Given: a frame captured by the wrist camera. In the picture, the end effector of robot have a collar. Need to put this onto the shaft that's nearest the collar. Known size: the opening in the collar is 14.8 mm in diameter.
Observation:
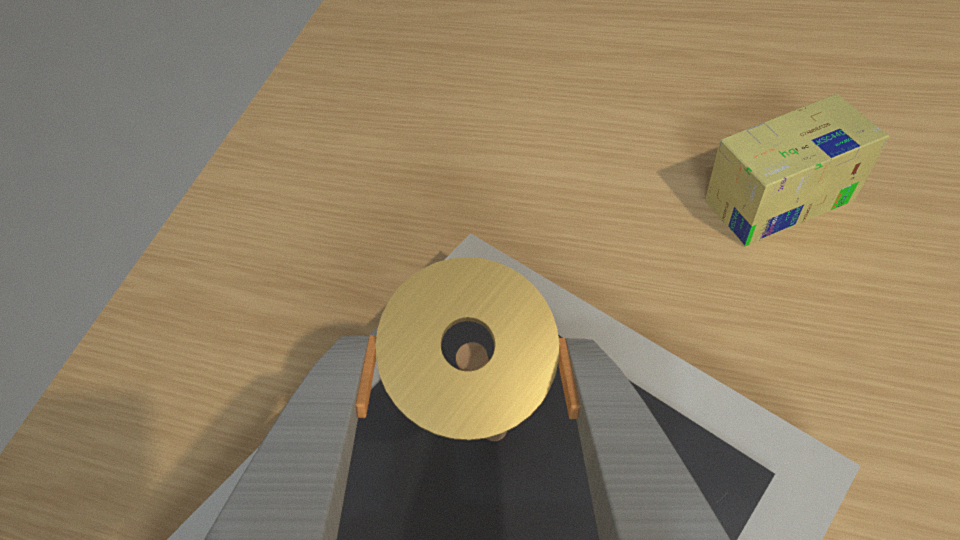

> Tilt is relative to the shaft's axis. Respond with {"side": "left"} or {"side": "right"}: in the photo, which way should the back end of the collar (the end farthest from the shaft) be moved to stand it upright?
{"side": "left"}
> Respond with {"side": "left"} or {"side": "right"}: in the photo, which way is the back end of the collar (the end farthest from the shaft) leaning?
{"side": "right"}
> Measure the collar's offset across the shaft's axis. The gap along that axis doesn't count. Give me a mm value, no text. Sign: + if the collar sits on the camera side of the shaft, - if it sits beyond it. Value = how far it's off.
2
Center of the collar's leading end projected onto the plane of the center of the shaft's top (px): (472, 363)
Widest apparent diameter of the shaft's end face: 32 px
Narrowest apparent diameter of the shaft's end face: 28 px
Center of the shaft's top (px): (471, 356)
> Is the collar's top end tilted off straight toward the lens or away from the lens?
Toward the lens, 19 degrees.
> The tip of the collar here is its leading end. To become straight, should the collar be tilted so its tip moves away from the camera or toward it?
It should be tilted so its tip moves toward the camera.
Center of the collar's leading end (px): (467, 347)
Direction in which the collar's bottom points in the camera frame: [-0.04, 0.31, 0.95]
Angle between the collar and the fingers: 50°
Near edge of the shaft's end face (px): (475, 370)
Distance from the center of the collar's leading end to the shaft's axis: 2 mm
